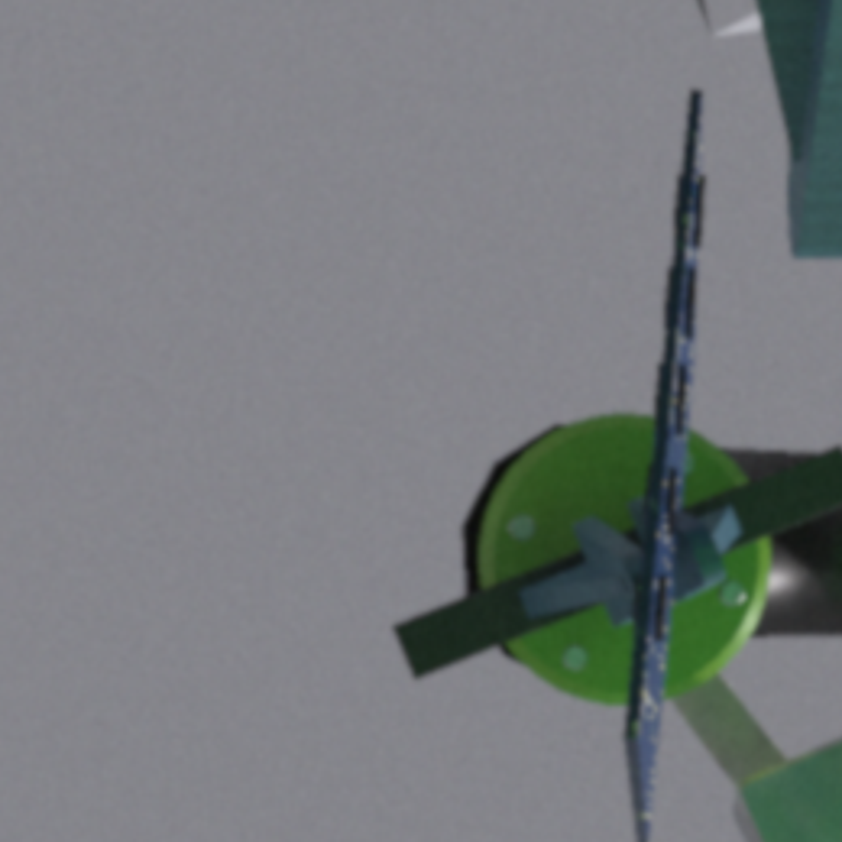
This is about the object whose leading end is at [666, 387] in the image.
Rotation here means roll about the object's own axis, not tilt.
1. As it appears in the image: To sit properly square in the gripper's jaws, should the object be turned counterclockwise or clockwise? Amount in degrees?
28° counterclockwise
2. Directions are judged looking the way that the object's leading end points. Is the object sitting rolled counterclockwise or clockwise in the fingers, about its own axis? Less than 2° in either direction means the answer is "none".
Counterclockwise
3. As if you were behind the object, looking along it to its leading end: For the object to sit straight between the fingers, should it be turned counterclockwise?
No
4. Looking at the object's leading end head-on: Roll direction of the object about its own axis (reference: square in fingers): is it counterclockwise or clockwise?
Clockwise
